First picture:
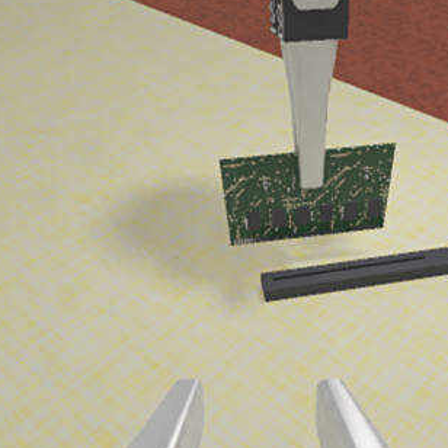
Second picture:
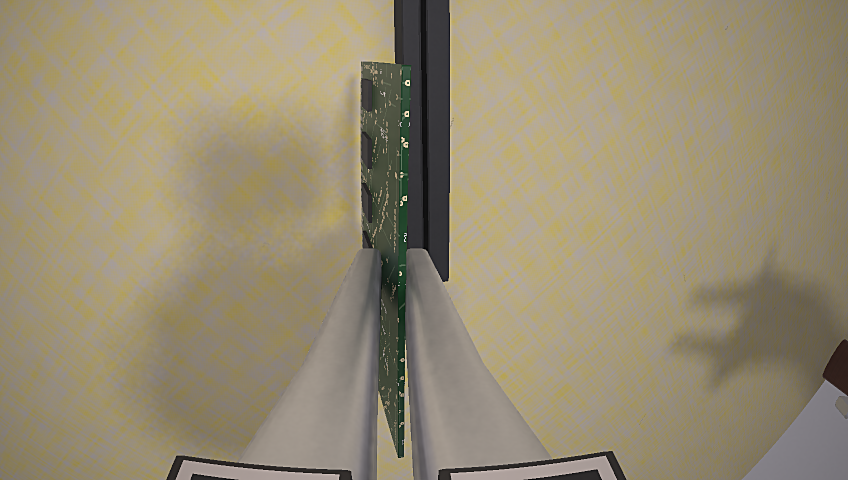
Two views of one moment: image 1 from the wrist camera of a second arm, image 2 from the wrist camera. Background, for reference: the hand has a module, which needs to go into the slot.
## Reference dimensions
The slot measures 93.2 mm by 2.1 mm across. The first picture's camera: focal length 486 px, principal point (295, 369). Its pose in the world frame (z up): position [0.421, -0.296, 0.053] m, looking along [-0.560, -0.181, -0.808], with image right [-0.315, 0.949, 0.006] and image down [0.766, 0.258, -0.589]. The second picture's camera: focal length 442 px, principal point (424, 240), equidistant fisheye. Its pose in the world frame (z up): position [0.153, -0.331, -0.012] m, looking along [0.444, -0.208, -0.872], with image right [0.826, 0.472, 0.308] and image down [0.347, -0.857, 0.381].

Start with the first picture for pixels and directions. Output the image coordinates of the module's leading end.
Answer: (308, 236)
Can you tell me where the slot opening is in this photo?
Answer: (350, 267)
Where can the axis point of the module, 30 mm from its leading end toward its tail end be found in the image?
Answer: (308, 190)
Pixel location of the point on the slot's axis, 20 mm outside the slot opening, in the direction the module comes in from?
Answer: (354, 240)
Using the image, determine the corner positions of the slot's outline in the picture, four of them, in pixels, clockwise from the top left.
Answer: (276, 277), (421, 256), (422, 258), (276, 279)
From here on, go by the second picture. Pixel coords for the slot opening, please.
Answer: (424, 138)
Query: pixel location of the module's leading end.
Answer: (364, 217)
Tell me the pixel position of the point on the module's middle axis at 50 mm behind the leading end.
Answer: (399, 304)
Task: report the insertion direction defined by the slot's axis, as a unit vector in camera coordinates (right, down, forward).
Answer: [-0.31, -0.38, 0.87]
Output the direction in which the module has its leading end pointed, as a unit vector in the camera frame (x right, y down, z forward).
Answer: [-0.26, -0.40, 0.88]
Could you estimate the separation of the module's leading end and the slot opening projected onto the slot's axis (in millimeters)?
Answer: 9 mm
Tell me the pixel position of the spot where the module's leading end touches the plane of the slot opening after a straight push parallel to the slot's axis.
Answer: (359, 208)
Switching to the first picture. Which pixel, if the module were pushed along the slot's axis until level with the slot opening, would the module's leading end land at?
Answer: (307, 248)
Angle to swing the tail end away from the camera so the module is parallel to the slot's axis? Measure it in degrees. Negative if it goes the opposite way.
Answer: -2
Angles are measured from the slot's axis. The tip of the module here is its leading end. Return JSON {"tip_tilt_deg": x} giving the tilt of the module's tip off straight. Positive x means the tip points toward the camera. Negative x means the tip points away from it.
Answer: {"tip_tilt_deg": 2}
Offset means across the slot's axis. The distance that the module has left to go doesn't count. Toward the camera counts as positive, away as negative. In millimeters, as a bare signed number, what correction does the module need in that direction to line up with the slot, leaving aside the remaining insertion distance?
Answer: 15
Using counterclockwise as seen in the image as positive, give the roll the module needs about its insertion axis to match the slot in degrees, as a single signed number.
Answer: 3
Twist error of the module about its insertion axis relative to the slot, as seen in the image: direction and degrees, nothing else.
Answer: clockwise 3°
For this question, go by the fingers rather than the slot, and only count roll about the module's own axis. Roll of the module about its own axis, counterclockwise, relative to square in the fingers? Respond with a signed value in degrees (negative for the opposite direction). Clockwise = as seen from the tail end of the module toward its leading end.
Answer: 0
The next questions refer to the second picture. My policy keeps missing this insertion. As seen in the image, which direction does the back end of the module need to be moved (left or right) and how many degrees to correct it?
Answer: Right, 3 degrees
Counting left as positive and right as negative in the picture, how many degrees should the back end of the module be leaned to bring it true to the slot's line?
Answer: -3°
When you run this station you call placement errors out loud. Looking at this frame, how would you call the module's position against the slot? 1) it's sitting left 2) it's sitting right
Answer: 1
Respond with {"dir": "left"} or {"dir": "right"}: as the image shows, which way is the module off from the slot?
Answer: {"dir": "left"}
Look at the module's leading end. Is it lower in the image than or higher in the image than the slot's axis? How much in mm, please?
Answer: Lower, 21 mm
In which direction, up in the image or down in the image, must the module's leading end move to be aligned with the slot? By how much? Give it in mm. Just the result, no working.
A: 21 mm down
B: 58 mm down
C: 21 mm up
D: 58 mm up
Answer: C
